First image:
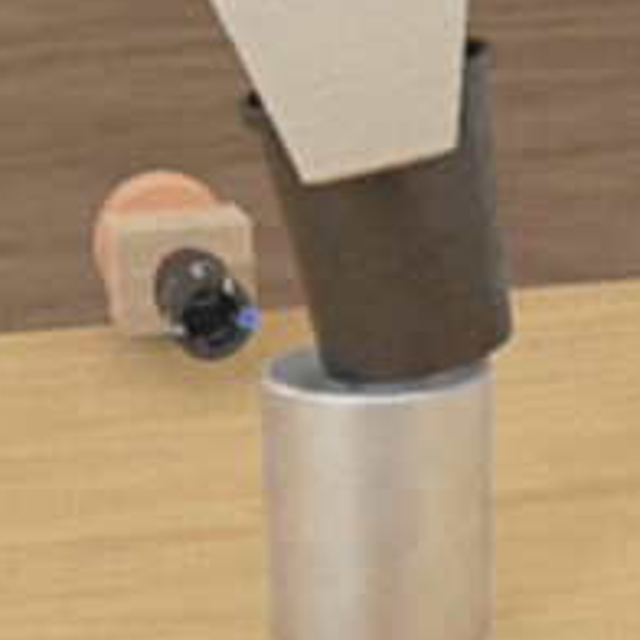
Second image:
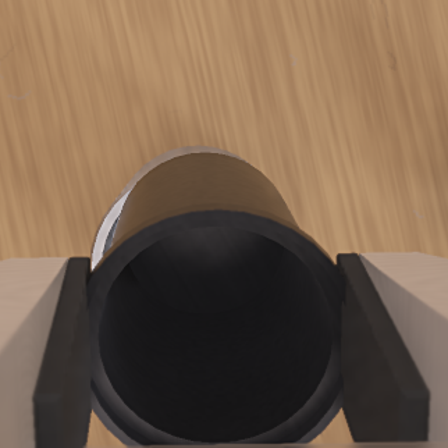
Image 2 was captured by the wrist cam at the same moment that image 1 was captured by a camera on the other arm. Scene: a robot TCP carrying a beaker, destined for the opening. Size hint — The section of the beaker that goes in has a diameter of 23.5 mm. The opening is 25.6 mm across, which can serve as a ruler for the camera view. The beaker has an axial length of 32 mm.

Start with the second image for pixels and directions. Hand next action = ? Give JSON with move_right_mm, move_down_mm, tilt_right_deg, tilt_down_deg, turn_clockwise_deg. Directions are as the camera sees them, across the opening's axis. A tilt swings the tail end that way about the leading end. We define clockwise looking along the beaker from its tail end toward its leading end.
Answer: {"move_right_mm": -1.6, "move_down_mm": 5.2, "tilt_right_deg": -3, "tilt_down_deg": -11, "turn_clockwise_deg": 0}

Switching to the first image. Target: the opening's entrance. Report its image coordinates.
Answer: x=374, y=364

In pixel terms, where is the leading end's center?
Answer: x=417, y=347

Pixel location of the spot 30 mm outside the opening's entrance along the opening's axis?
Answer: x=369, y=103

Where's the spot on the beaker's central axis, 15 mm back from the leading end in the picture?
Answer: x=393, y=223

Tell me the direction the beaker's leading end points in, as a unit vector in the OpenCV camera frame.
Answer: [0.22, 0.83, 0.51]

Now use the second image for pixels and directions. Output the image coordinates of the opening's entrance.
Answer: x=193, y=270

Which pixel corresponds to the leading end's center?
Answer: x=204, y=236

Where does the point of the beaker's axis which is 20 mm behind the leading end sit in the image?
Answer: x=211, y=298

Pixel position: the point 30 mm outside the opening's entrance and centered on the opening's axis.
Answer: x=185, y=330

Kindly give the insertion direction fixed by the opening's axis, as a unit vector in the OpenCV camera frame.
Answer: [0.07, -0.03, 1.00]

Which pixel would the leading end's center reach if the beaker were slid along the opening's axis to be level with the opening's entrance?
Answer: x=204, y=233

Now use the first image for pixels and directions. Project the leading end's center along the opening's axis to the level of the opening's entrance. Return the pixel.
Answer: x=417, y=366

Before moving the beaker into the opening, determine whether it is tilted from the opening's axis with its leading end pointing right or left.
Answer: right

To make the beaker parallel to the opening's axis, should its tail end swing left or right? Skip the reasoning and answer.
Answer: right
